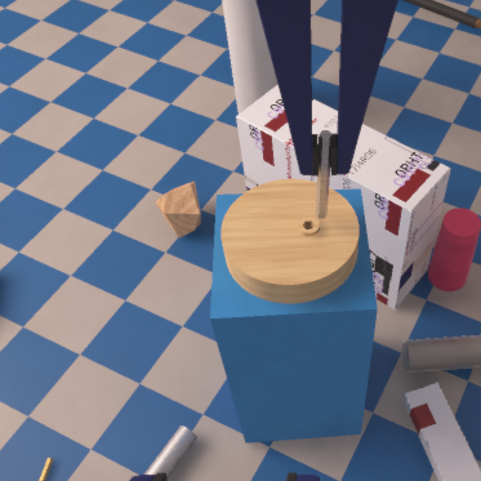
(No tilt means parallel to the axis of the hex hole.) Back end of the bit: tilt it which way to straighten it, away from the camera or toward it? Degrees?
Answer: Away from the camera, 5°

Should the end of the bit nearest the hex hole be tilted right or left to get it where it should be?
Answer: right

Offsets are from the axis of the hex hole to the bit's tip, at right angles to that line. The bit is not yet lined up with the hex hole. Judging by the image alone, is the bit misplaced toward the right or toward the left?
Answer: Toward the right

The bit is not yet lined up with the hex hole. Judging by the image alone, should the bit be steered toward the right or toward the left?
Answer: Toward the left

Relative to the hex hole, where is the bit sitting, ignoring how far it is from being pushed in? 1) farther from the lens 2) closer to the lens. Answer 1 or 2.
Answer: 1

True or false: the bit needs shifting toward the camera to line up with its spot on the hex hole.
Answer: True
